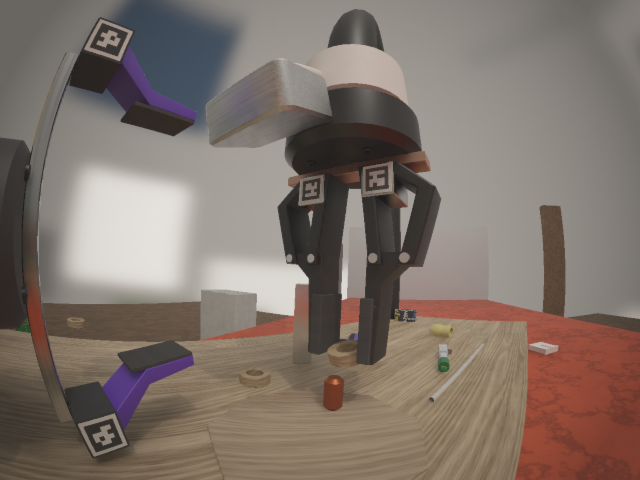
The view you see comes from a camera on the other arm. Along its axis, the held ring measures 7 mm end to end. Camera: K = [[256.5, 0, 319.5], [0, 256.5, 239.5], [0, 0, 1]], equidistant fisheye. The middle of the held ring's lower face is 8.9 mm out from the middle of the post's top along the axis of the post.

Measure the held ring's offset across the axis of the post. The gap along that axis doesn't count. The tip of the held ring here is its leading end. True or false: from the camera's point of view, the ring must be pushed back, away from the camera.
False
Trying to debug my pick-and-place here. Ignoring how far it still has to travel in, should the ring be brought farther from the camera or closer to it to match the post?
Closer
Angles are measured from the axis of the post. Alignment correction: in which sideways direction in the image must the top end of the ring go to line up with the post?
Right
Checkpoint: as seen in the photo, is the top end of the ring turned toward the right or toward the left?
left
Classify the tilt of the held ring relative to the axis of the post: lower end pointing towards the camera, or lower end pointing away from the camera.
Away
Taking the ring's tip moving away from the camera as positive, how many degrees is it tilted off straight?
8°
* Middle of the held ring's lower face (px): [348, 358]
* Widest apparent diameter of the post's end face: 13 px
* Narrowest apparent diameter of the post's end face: 5 px
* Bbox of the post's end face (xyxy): [328, 374, 340, 379]
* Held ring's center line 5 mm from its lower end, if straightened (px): [349, 350]
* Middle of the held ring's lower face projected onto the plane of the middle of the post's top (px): [347, 373]
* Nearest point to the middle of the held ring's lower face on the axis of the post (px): [335, 362]
